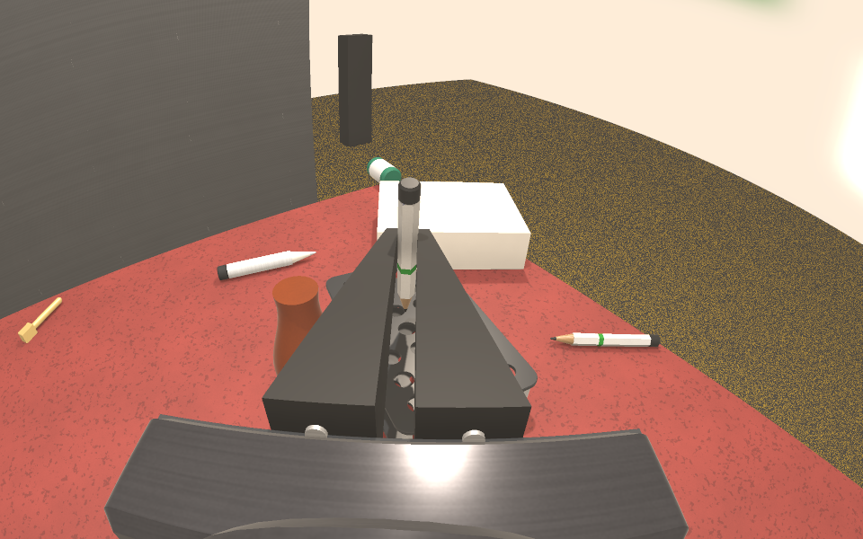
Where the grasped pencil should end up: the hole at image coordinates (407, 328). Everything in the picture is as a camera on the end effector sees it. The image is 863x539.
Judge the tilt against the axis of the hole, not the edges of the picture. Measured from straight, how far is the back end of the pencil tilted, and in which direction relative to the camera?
13°, toward the camera

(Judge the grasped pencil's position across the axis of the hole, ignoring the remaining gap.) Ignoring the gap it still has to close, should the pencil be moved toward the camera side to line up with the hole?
Yes

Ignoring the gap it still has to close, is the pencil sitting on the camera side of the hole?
No

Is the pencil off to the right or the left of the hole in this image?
The left

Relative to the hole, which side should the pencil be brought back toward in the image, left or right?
Right

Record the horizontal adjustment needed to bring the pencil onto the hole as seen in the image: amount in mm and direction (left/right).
1.3 mm right
